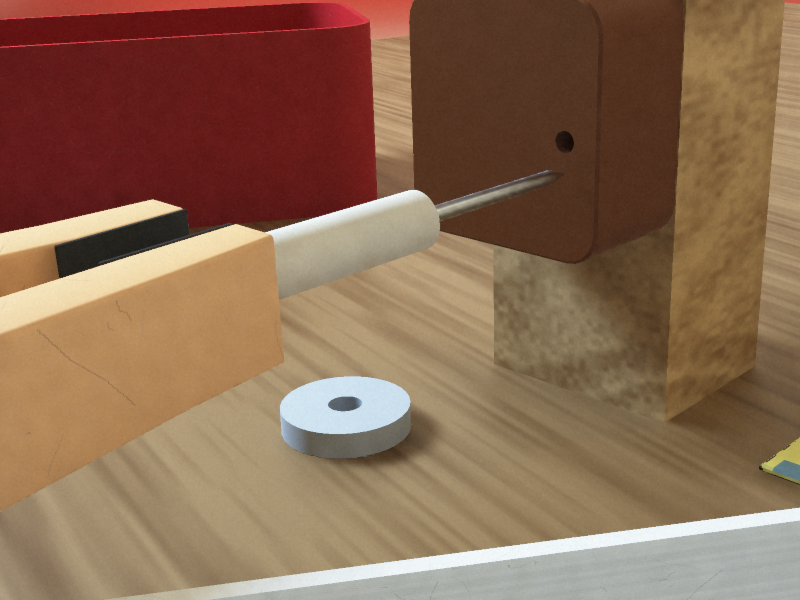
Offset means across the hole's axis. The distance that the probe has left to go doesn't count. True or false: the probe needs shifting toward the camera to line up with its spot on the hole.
True

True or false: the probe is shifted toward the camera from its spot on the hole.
False

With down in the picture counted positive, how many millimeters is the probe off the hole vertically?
5.8 mm

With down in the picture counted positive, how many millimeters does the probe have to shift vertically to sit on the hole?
-5.8 mm
